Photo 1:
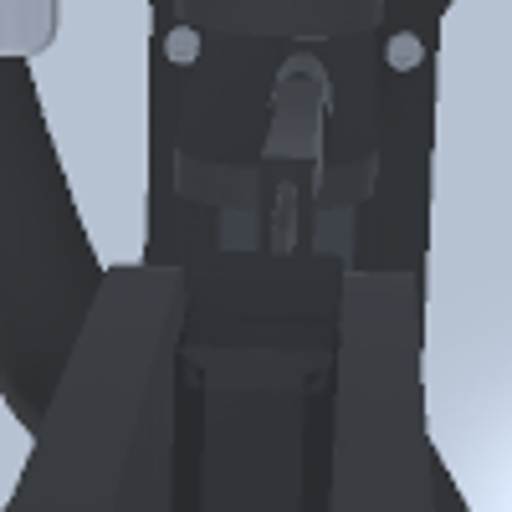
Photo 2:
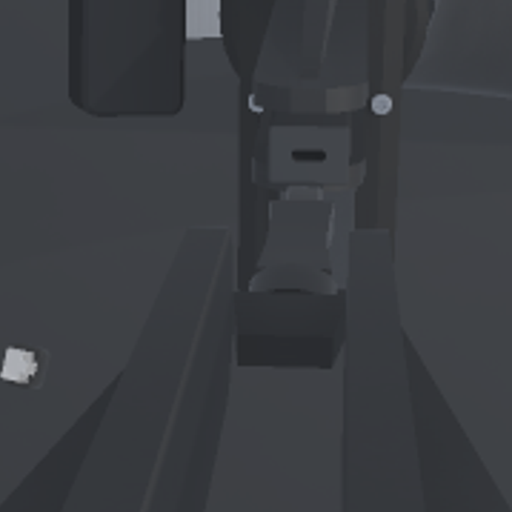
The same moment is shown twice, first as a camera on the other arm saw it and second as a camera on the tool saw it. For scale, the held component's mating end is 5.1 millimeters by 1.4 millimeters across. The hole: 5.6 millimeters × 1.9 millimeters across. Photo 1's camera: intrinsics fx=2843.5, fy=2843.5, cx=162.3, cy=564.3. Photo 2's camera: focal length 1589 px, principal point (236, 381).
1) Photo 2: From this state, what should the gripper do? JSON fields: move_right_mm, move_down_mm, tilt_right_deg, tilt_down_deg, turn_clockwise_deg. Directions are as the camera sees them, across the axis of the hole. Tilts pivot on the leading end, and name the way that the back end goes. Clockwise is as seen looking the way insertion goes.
{"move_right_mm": 0.0, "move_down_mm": 0.1, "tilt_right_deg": 0, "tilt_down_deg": 0, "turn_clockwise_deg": 0}

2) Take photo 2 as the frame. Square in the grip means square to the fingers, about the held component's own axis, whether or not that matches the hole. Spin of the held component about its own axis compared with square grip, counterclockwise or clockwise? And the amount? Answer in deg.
0°
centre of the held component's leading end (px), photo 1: (279, 258)
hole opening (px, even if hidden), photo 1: (269, 349)
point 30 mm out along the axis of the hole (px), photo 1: (284, 240)
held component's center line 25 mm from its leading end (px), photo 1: (290, 184)
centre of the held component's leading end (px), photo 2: (304, 190)
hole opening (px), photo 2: (308, 155)
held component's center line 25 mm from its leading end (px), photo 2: (299, 235)
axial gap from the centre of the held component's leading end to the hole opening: 24.4 mm
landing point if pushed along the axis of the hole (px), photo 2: (308, 155)
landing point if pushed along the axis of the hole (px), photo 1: (267, 349)
